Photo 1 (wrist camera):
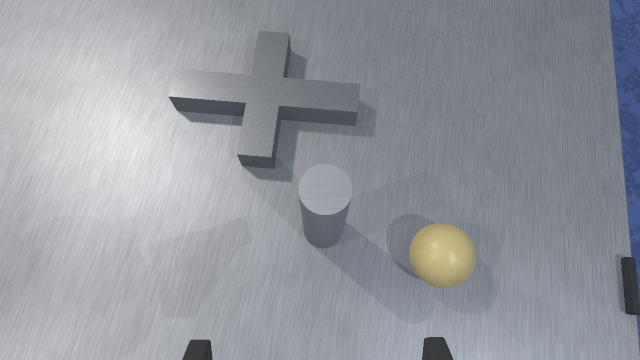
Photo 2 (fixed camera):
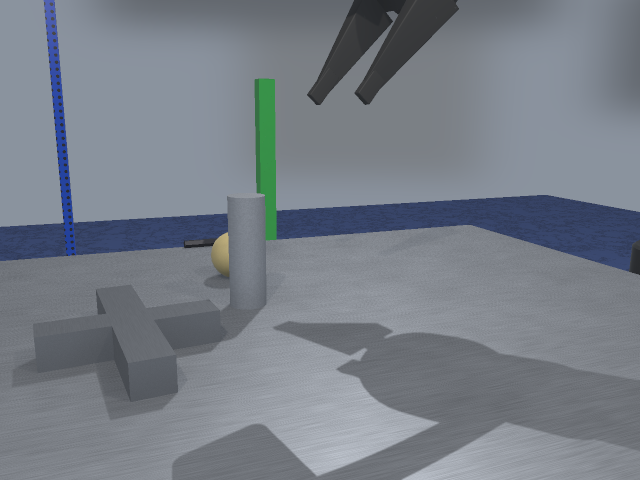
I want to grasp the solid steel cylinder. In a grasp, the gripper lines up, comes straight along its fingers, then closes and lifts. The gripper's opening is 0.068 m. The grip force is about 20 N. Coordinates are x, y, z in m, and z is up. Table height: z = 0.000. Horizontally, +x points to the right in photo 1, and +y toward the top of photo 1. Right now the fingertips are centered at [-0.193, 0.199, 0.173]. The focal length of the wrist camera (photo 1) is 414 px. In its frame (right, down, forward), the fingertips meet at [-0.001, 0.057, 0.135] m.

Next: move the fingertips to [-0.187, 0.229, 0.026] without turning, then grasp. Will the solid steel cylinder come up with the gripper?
No.
